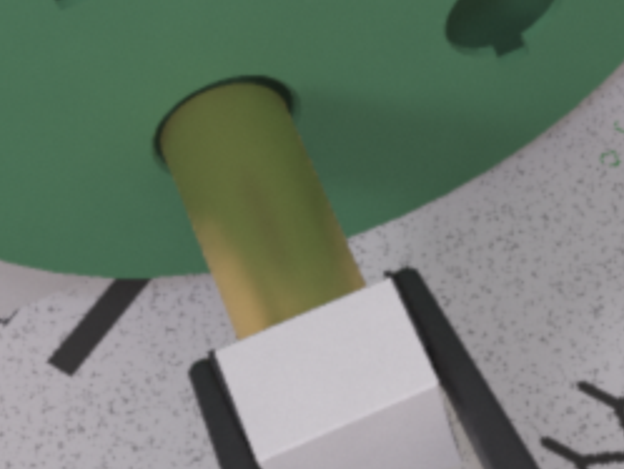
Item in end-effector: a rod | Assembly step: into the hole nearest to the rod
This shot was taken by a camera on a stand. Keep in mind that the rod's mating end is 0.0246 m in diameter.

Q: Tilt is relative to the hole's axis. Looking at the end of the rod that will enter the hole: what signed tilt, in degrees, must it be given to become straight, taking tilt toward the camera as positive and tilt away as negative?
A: 2°
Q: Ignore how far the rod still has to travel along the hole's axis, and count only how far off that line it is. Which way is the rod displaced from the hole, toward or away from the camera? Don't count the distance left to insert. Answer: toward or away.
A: toward
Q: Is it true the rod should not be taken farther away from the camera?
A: No
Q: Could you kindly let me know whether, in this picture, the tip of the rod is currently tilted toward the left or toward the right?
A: The tip is tilted toward the right.
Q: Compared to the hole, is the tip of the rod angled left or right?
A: Right.
